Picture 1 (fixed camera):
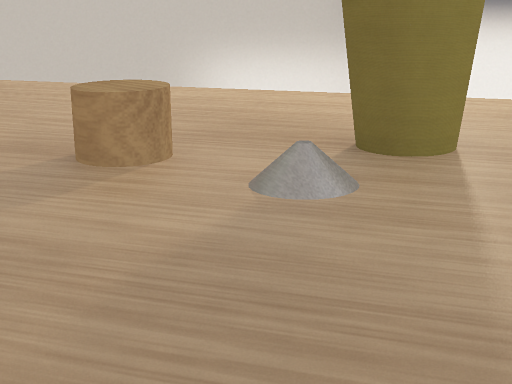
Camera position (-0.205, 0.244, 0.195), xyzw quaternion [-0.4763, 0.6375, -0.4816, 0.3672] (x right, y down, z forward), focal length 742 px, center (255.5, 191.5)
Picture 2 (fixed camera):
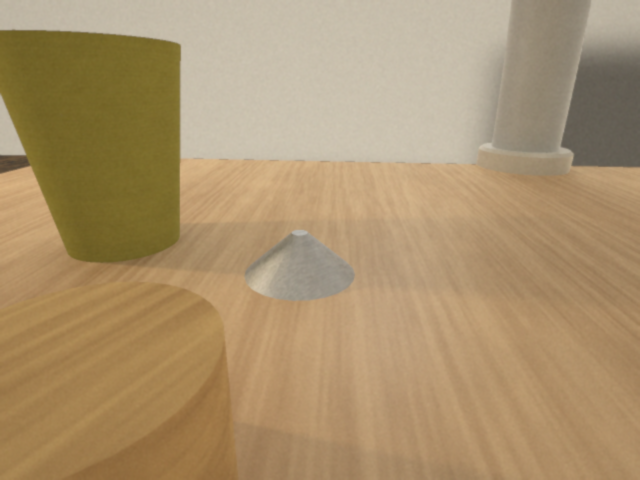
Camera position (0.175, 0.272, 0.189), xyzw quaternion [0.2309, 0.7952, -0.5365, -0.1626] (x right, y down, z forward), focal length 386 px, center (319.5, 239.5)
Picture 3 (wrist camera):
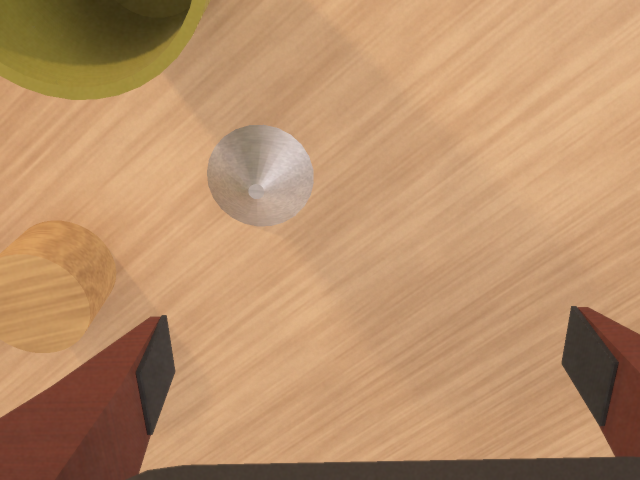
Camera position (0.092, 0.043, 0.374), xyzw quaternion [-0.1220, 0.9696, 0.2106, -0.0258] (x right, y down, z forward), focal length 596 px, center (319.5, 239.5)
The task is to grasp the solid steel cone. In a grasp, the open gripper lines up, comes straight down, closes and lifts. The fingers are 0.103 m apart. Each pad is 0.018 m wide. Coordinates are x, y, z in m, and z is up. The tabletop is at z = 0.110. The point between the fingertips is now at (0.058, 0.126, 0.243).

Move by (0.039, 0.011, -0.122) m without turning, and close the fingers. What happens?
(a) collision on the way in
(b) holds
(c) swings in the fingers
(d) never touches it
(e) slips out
e

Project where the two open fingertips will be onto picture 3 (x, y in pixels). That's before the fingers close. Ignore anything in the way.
(143, 190) and (373, 184)
